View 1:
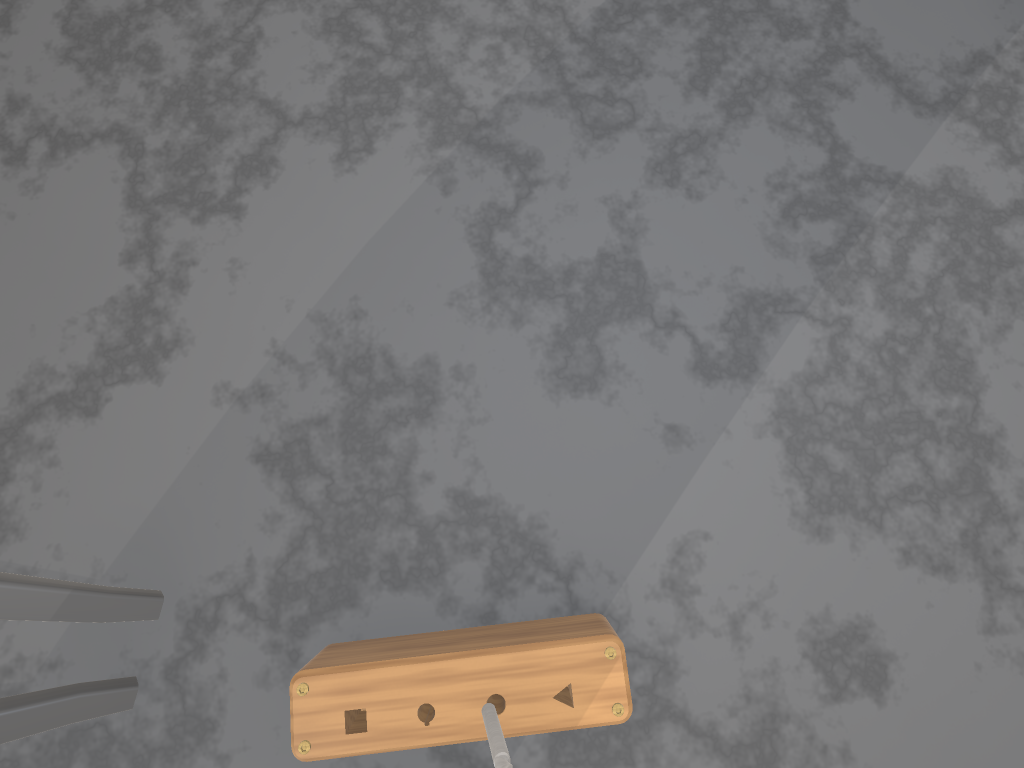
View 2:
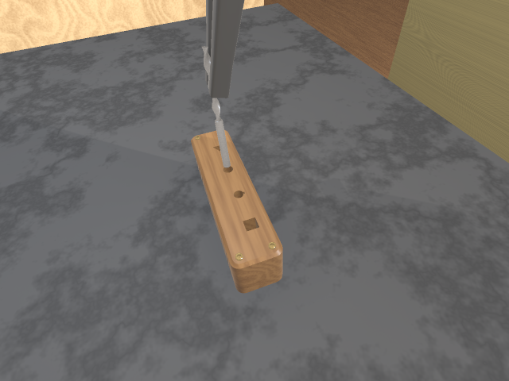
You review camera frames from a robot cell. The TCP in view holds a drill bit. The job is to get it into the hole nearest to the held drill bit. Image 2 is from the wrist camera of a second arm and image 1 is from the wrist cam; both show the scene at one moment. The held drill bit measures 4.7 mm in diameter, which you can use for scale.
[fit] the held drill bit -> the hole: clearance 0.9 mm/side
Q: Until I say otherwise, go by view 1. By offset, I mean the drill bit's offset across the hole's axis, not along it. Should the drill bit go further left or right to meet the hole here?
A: right
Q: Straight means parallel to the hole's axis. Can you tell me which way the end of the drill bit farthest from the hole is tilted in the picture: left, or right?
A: Right
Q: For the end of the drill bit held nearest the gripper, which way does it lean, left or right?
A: right
